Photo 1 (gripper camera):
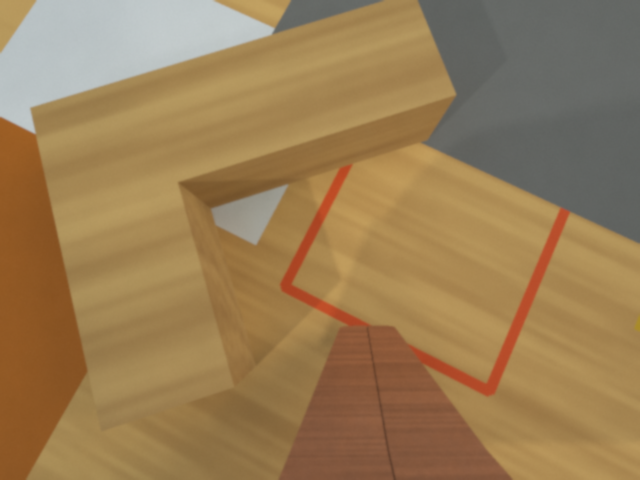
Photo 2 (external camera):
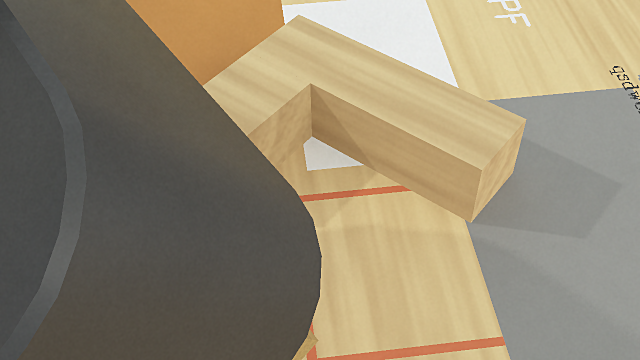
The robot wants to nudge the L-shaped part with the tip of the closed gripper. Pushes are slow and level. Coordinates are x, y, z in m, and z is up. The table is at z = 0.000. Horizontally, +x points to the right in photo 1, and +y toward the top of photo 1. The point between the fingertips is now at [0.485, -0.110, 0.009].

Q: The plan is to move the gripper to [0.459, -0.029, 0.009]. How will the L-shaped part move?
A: It slides, and turns counterclockwise by about 40° (seen from above).
